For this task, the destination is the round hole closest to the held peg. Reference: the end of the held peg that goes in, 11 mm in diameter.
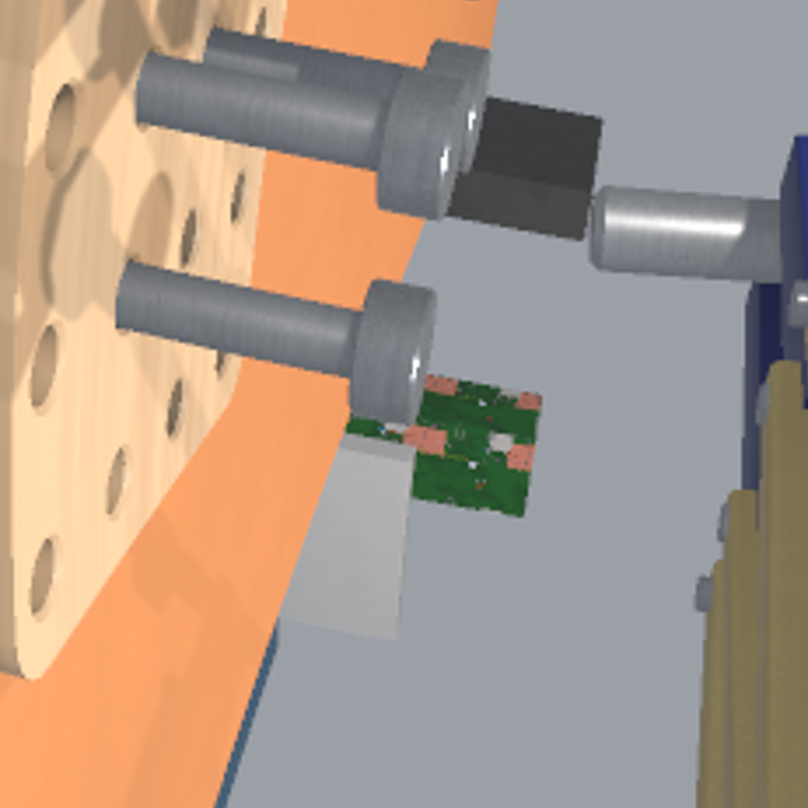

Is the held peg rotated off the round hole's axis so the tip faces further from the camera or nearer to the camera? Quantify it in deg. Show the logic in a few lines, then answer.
If it were straight, the held peg would be seen about 91° from end-on
It's seen about 94° from end-on
Its tail end leans 94 - 91 = 3° further from the camera, so its tip points nearer to the camera
Final answer: nearer, 3 deg
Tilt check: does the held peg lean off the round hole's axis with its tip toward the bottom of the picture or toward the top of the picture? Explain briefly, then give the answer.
Tip at [591, 227]
20 mm back along its center line: [745, 239]
If it were straight, that would be at [744, 254]
The difference has a component of 14.6 px toward the top of the picture
At about 7.69 px/mm, that's 14.6 / 7.69 = 1.9 mm
Its tail end leans asin(1.9 / 20) = 5° that way, so its tip points toward the bottom of the picture
Final answer: down
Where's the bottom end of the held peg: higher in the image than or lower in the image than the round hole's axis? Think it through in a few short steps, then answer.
Tip at [591, 227], round hole at [65, 129]
Gap along the axis ≈ 71.3 mm
Pushed straight in, it lands at [70, 121]
Its miss has a component of 8.2 px toward the top of the picture
Scale that way ≈ 7.62 px/mm
Offset = 8.2 / 7.62 = 1.1 mm
Final answer: higher
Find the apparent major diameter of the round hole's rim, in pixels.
89 px
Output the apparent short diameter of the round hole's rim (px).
31 px
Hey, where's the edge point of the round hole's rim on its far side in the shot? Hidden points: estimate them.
[80, 132]
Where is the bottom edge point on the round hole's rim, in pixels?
[57, 172]
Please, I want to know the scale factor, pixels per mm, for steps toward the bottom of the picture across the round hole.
7.6
